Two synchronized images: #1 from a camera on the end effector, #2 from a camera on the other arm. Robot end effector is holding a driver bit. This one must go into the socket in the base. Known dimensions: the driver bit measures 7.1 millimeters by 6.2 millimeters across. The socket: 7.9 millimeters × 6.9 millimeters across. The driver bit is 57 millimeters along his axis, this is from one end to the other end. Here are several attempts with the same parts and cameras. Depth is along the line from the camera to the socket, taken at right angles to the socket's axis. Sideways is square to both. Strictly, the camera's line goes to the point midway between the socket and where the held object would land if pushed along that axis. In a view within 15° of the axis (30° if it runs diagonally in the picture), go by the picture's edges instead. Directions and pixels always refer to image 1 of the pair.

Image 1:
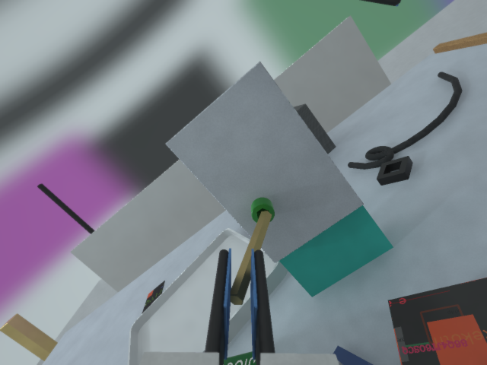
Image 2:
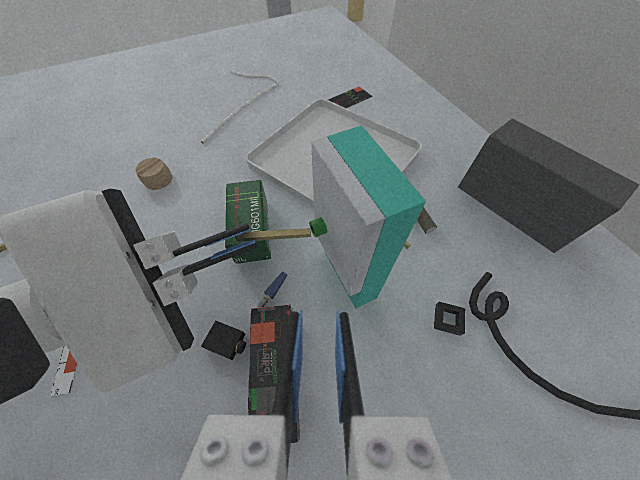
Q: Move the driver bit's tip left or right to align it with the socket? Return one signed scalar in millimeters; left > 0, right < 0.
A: 1.6

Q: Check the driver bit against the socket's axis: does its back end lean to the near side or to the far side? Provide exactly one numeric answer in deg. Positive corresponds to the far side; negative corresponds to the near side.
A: 9

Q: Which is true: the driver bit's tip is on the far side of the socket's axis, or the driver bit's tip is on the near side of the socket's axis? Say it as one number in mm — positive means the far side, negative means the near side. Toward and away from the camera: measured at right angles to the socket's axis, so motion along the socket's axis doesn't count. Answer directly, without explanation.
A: -0.3

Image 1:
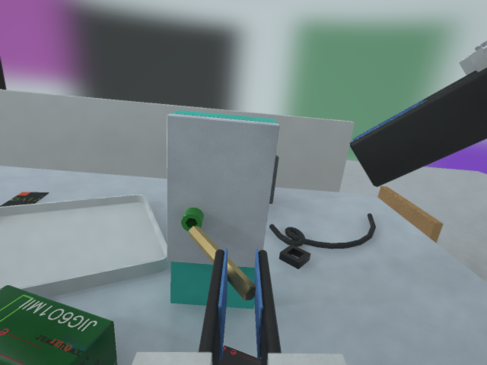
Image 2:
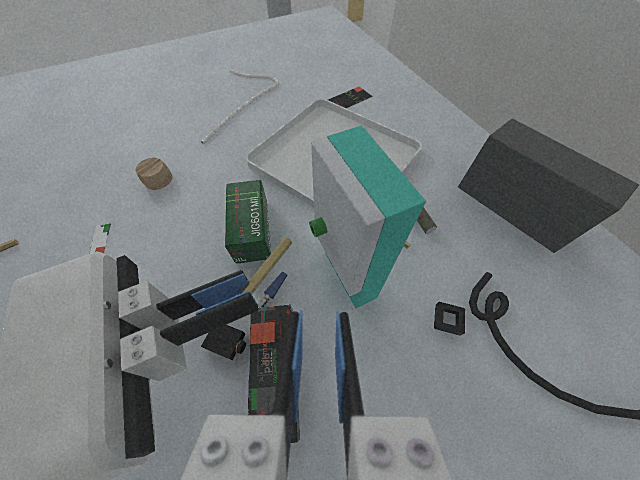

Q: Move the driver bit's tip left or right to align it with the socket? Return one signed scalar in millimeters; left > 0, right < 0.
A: 2.9

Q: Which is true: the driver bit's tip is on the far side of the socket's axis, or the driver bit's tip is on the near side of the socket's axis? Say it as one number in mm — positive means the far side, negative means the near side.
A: -7.6

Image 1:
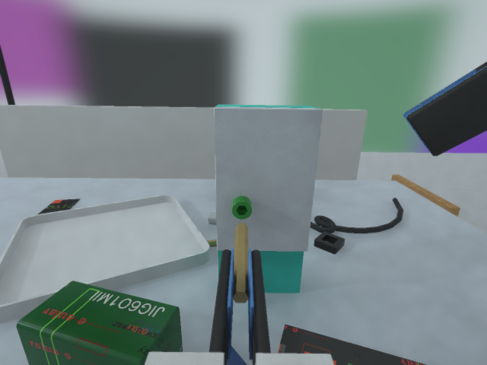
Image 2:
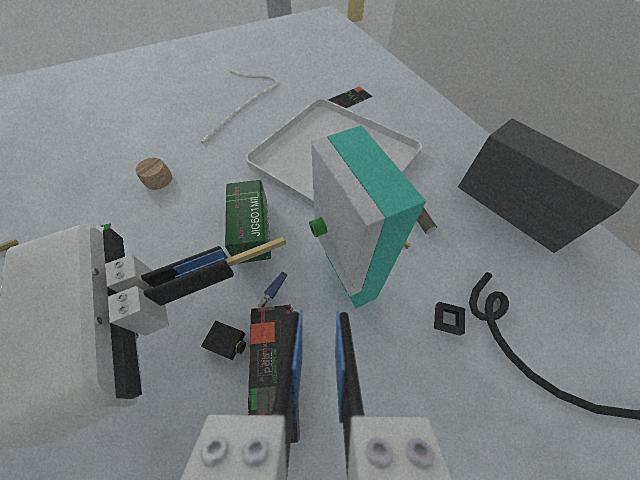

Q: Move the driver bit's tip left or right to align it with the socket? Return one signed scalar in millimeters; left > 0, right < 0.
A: 0.0

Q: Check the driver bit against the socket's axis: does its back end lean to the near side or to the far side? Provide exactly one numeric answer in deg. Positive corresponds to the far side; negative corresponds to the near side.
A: 0

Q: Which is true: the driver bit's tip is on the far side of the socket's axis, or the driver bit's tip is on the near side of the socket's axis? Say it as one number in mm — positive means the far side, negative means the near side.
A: 0.0

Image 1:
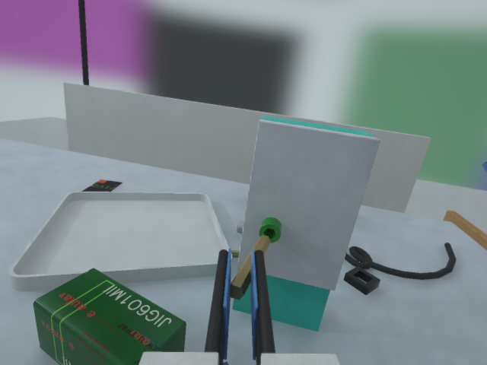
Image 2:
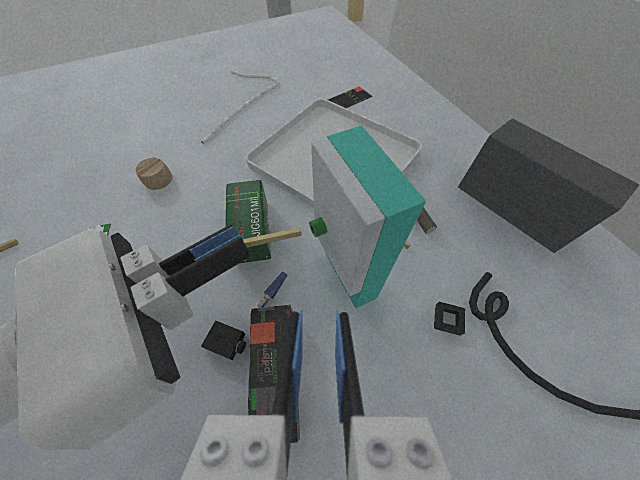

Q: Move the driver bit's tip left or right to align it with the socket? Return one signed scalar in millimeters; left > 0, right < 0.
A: -2.1

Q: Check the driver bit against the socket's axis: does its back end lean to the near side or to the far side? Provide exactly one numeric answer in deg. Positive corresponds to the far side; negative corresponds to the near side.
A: -8

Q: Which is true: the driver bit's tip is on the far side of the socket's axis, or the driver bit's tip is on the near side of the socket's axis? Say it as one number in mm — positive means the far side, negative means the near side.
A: -0.1

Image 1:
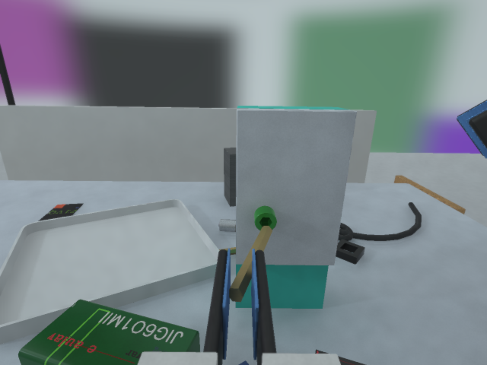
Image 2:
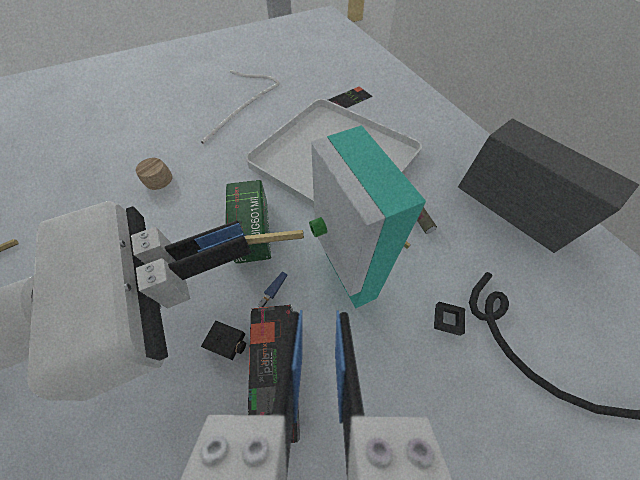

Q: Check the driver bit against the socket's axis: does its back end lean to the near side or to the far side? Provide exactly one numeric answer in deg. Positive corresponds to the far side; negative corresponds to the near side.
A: -5

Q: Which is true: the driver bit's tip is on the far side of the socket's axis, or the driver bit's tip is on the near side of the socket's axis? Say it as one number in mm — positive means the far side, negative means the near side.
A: 1.3
